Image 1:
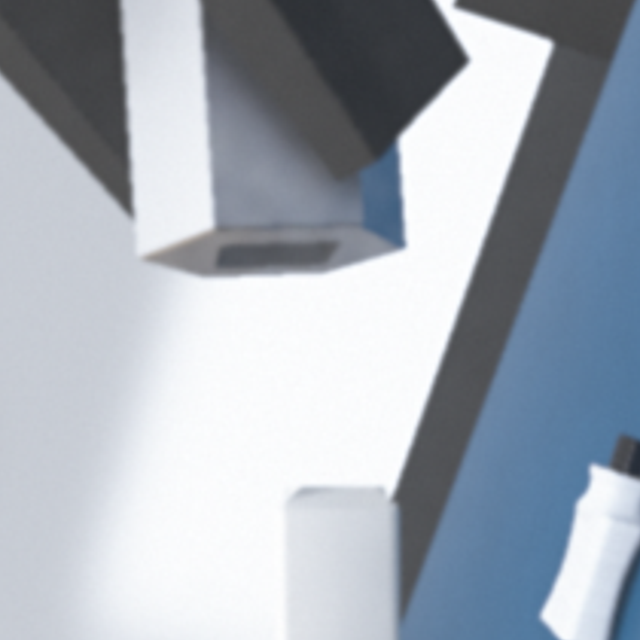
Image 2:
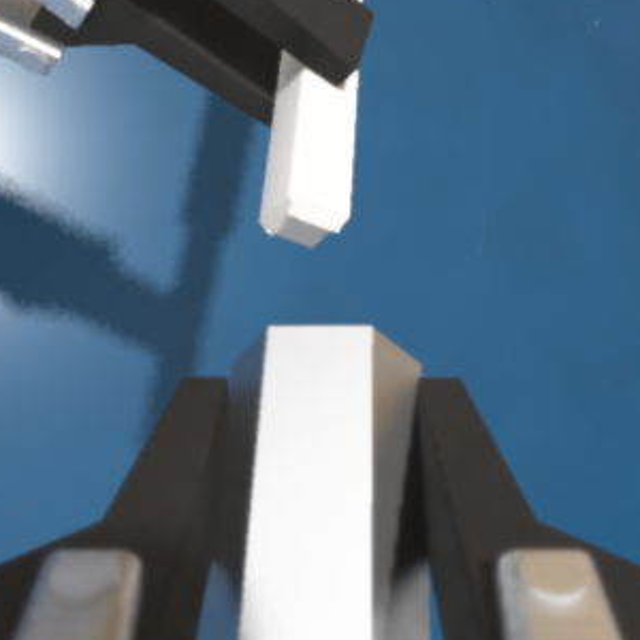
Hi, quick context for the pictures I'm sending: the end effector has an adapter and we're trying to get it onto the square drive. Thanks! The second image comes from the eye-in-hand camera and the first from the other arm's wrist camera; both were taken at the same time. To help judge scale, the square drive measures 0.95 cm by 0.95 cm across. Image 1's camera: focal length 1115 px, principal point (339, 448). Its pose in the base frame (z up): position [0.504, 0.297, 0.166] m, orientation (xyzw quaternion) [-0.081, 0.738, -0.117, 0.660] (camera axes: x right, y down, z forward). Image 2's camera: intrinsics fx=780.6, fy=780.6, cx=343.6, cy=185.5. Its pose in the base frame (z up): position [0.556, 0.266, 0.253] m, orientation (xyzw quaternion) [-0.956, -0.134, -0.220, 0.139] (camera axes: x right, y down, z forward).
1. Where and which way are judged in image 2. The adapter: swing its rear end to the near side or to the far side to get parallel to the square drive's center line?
far side

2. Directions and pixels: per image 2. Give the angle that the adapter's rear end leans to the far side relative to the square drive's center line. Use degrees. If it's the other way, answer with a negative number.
-3

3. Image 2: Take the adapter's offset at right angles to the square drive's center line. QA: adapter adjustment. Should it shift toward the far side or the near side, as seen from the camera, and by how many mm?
Far side, 3 mm

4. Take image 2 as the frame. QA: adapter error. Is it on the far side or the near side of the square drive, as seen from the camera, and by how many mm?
Near side, 3 mm

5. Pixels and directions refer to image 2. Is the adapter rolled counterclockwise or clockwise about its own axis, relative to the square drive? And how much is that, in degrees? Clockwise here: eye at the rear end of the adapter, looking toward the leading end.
counterclockwise, 6 degrees

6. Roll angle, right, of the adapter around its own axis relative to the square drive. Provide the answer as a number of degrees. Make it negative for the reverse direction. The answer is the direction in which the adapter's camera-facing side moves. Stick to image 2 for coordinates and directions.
-6
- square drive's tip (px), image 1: (334, 484)
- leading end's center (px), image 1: (275, 255)
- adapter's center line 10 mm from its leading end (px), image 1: (268, 137)
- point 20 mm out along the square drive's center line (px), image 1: (331, 240)
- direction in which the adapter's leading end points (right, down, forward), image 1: [0.07, 1.00, -0.03]
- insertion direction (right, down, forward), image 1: [0.01, 1.00, -0.03]
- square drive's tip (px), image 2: (302, 232)
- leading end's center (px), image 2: (325, 361)
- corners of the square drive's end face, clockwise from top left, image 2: (263, 234), (291, 210), (341, 229), (312, 251)
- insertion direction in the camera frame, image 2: [0.05, -0.83, 0.56]
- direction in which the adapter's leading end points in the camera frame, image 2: [0.03, -0.80, 0.60]
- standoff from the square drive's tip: 19 mm
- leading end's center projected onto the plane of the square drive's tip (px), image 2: (335, 224)
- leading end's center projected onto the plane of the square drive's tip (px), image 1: (278, 485)

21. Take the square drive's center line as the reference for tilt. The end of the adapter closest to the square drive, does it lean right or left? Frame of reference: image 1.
It leans right.

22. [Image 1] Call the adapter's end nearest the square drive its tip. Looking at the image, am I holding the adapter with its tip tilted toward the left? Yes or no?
No
